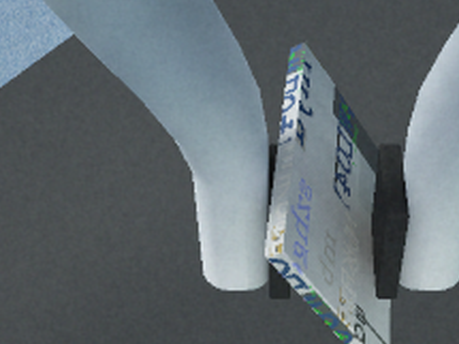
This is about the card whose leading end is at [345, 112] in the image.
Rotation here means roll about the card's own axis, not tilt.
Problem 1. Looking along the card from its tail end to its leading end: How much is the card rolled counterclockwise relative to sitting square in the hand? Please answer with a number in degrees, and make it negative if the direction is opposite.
31

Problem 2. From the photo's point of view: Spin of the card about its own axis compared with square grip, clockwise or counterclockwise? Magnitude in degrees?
counterclockwise, 31 degrees

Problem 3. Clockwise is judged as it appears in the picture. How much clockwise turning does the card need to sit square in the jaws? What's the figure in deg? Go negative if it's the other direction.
31

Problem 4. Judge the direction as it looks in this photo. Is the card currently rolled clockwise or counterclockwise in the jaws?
counterclockwise
